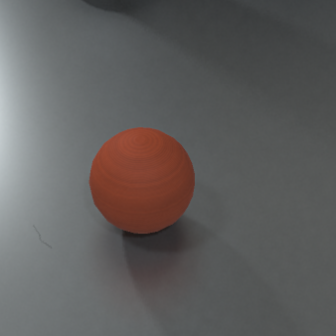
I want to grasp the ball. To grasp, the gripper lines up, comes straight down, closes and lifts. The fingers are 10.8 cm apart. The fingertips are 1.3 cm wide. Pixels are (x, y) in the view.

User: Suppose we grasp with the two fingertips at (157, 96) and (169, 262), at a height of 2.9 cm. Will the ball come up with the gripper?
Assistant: Yes
